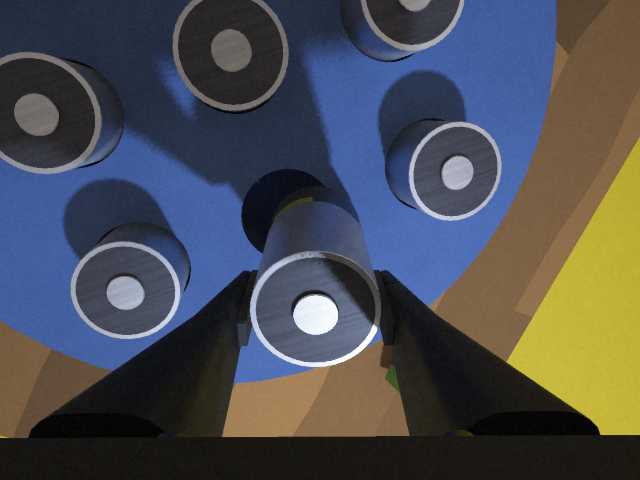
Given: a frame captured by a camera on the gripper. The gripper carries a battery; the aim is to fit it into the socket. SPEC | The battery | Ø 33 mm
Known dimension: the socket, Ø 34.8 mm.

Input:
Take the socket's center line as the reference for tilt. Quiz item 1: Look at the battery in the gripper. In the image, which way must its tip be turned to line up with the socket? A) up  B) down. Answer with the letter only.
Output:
B

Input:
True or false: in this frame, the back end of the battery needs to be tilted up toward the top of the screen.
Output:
True

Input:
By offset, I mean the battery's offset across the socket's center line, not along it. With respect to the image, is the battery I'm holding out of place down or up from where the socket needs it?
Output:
down

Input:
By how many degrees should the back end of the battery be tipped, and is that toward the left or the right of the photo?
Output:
9°, toward the right.

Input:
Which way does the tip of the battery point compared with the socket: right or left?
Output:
Right

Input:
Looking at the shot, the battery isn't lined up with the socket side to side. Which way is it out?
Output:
Right
